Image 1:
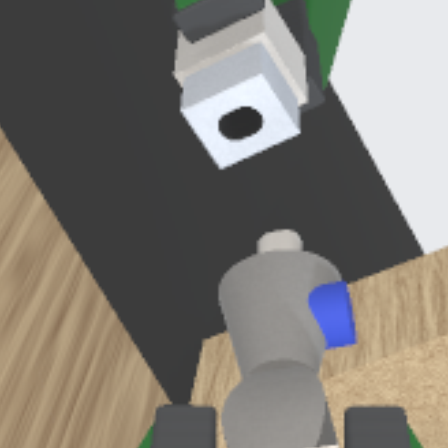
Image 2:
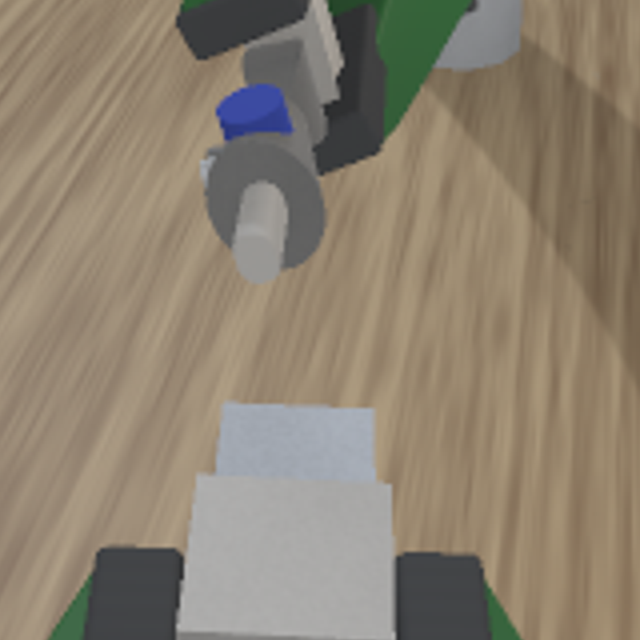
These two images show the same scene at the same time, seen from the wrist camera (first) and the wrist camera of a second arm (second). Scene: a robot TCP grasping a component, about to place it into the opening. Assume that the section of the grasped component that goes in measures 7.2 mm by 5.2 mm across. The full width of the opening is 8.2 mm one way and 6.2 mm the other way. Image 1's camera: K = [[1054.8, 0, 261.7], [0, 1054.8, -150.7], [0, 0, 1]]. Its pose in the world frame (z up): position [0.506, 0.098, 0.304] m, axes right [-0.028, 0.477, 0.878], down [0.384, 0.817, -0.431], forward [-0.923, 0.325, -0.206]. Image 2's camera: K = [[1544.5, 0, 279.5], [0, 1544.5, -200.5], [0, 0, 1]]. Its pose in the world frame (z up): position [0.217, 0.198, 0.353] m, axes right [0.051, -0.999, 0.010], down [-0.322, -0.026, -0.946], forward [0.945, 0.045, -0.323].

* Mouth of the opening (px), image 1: (240, 123)
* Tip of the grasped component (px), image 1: (279, 243)
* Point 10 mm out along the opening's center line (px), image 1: (239, 157)
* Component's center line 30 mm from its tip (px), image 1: (280, 393)
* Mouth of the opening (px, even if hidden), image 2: (297, 469)
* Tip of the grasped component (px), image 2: (256, 259)
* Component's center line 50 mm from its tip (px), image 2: (293, 45)
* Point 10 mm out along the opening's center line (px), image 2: (301, 398)
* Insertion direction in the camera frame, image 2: [-0.05, 0.36, -0.93]
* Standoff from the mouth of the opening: 28 mm
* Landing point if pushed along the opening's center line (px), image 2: (238, 433)
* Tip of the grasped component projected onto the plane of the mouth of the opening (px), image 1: (276, 138)

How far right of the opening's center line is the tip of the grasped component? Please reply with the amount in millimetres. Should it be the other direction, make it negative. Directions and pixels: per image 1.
7

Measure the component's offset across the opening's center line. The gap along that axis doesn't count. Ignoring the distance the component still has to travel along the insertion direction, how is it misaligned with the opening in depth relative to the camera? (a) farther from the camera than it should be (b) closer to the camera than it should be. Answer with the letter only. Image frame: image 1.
a

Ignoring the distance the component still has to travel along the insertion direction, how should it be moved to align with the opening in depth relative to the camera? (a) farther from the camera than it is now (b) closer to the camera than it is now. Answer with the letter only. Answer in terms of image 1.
b

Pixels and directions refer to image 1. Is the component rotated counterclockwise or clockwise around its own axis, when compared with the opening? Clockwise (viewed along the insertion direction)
Clockwise

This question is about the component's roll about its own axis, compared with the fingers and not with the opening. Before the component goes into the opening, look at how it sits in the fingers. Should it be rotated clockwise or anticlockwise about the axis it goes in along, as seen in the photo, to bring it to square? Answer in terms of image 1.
It should be rotated clockwise.

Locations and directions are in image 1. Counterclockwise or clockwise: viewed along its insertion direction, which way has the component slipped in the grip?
It has slipped counterclockwise in the grip.

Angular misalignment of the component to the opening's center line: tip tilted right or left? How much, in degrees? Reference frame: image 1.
Right, 1°
